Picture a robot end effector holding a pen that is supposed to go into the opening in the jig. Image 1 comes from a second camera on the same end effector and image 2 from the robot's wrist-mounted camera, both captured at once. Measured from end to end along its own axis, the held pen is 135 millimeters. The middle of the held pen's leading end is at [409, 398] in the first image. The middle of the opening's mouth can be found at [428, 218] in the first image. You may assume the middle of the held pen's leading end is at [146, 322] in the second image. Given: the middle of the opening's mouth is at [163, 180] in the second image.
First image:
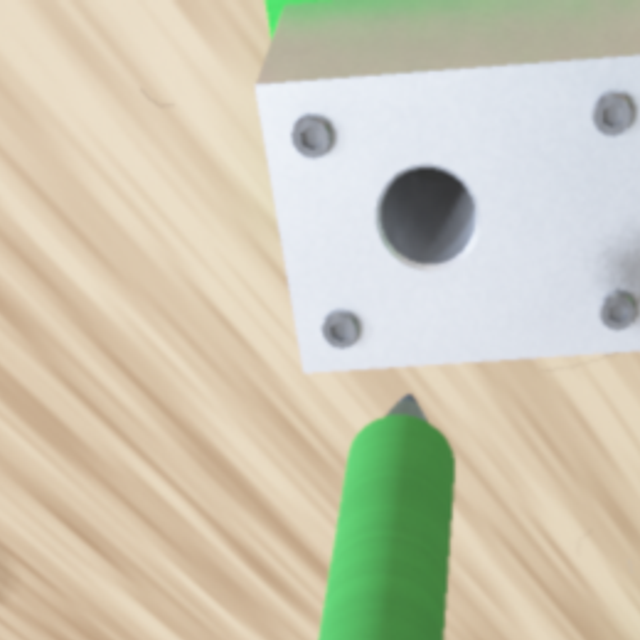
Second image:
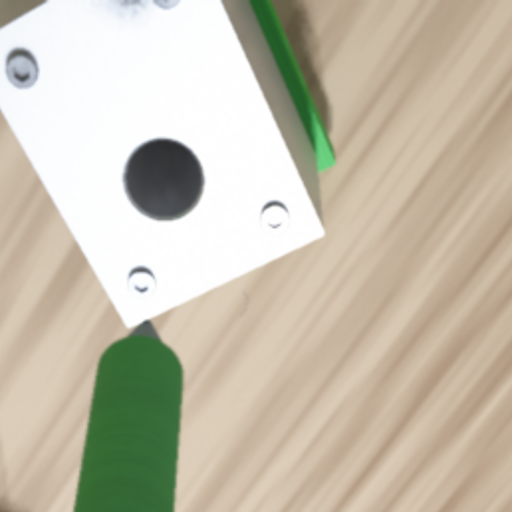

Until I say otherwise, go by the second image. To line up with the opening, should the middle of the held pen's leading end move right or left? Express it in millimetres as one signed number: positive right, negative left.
+0.1
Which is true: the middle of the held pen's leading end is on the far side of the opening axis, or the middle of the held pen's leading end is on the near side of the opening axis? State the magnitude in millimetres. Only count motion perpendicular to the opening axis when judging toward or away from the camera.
0.3 mm to the near side
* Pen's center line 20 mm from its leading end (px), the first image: [397, 504]
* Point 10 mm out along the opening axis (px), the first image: [423, 254]
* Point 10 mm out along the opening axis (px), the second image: [160, 209]
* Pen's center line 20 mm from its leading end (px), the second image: [136, 407]
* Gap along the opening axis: 43.8 mm
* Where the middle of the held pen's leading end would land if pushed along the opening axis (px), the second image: [163, 178]
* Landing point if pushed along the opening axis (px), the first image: [430, 219]
